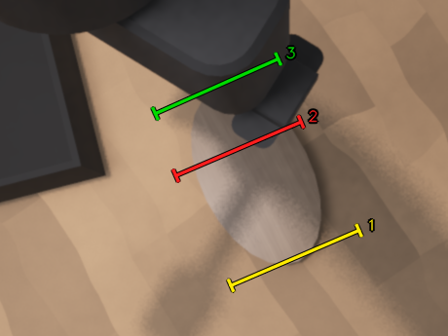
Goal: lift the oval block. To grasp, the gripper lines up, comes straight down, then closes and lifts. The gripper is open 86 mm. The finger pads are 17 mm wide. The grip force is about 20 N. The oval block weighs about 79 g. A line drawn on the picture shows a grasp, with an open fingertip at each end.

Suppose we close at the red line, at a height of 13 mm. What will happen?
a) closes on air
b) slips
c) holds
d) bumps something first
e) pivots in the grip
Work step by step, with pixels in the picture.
Open fingertips: (175, 175) and (301, 121)
Way in: clear.
The fingers overlap it by 8 mm from their tips.
Width at the pads: 65 mm
Once gripped, the pads press on it about 10° from head-on.
Weight: about 79 g
Center of mass: (256, 177), 21 mm horizontally from the middle of where it's gripped
The pads can hold that.
Answer: c
